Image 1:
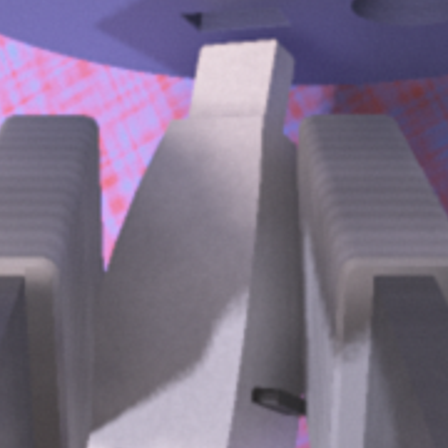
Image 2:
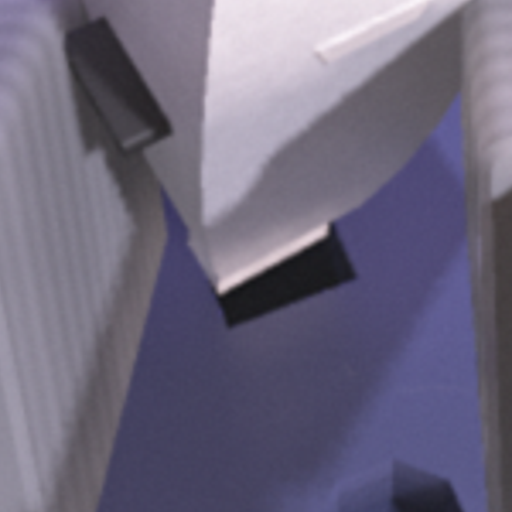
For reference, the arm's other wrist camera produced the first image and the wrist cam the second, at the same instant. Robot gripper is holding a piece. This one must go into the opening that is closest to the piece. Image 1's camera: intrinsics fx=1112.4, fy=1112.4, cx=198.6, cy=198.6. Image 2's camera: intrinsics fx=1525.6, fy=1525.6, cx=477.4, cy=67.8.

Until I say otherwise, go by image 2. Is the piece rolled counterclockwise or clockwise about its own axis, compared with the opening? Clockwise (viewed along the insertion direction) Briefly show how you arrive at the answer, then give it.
Across its leading end, its midline runs from (206, 268) to (307, 214)
Matched to the opening, that would run from (201, 260) to (311, 222)
So it's rolled about 10° counterclockwise
Answer: Counterclockwise

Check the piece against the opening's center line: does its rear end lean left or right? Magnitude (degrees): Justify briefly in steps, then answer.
Leading end at (257, 241)
30 mm back along its center line: (282, 56)
If it were straight, that would be at (219, 6)
The difference has a component of 55.1 px right
At about 17.73 px/mm, that's 55.1 / 17.73 = 3.1 mm
Its rear end leans asin(3.1 / 30) = 6° that way, so its leading end points left
Answer: Right, 6 degrees

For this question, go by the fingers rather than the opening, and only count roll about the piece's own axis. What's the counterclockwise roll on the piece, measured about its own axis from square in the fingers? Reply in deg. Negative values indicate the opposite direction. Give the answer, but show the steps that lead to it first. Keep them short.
Across its leading end, its midline runs from (206, 268) to (307, 214)
Square in the fingers, that would run from (198, 240) to (315, 241)
So it's rolled about 30° counterclockwise
Answer: 30

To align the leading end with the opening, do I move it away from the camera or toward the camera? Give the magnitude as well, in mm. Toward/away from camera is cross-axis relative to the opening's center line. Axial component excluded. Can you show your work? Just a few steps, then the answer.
Image 2: leading end at (257, 241), opening at (279, 270)
Image 1: leading end at (248, 51), opening at (236, 19)
Let g be the gap along the axis, d the offset away from image 2's camera, and s the offset to the right in image 2
s ≈ -1.3 mm
In image 2 it looks 2.4 mm out along the axis: 0.43 g + 0.9 d + 0.01 s = 2.4
In image 1 it looks 3.3 mm out along the axis: 0.94 g + 0.33 d + 0.04 s = 3.3
Solving: g = 3.2 mm, d = 1.2 mm
Answer: Toward, 1.2 mm

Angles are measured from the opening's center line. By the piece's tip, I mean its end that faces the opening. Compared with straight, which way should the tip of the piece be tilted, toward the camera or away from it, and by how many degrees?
Toward the camera, 7°

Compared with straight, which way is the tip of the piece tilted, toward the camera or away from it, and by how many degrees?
Away from the camera, 7°

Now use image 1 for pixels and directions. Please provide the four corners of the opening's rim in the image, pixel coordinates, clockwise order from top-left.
(181, 14), (274, 6), (290, 24), (200, 32)

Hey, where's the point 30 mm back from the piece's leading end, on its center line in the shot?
(199, 329)

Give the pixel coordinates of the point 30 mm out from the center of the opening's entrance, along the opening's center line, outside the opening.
(222, 304)

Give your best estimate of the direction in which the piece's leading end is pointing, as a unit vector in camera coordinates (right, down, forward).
[0.17, -0.95, 0.28]

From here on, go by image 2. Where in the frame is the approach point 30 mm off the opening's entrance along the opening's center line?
(248, 50)

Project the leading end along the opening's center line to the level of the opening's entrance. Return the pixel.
(260, 259)

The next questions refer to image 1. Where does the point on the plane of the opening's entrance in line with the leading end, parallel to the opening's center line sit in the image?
(249, 23)

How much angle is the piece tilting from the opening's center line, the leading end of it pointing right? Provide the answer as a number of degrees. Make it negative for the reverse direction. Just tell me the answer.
7

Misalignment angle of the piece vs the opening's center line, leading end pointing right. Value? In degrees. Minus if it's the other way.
7
